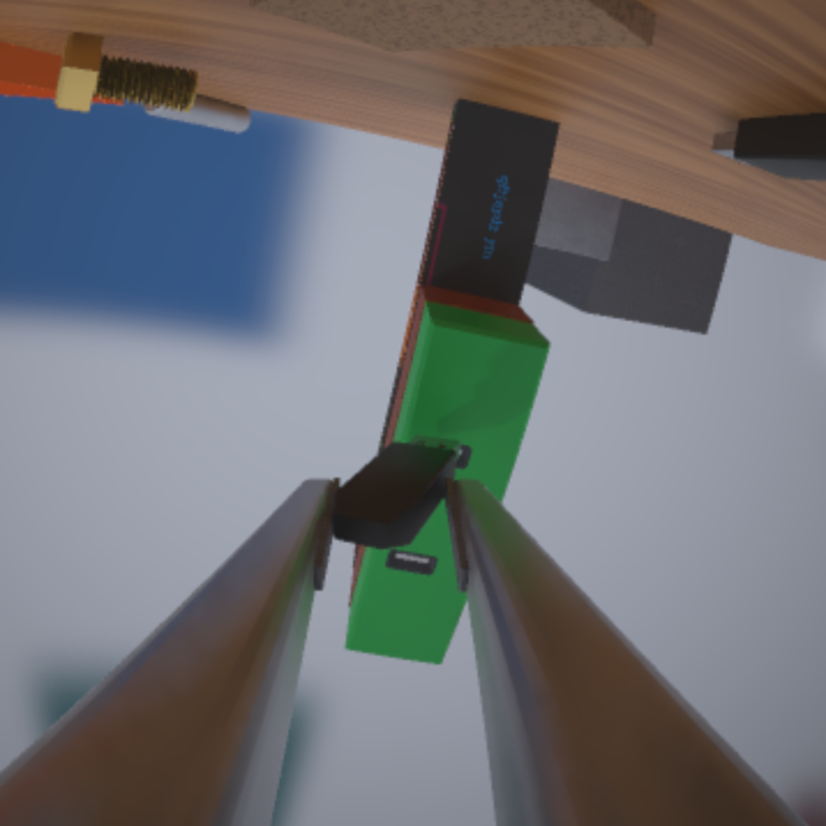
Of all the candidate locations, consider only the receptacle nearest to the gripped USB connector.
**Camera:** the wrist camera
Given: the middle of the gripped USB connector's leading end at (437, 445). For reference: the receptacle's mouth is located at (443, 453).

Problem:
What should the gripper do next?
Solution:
Swing the gripped USB connector's rear end 19° to the right and 8° further from the camera, pivoting on its tip. Twist it 12° clockwise, as seen from its rear end. Move the gripped USB connector 1 mm to the right and 5 mm further from the camera. Then guide it straight in.

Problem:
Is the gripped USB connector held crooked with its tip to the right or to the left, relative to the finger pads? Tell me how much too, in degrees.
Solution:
20° right
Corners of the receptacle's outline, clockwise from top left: (422, 440), (469, 449), (464, 466), (418, 457)
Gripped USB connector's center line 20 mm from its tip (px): (411, 474)
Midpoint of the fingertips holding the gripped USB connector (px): (392, 488)
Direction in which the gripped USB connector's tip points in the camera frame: [0.41, -0.12, 0.90]
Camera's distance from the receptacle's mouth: 16.4 cm
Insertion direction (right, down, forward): [0.08, -0.20, 0.98]
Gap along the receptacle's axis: 6 mm
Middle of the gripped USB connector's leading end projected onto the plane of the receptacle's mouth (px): (436, 436)
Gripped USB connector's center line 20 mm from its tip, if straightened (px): (442, 482)
